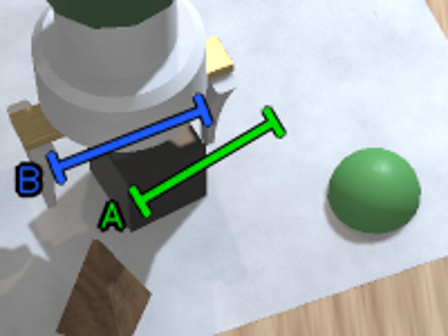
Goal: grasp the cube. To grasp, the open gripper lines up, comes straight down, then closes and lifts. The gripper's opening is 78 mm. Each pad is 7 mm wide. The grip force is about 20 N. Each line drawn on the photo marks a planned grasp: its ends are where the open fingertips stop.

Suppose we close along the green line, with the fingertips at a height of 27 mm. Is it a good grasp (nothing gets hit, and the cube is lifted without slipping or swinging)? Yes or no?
No
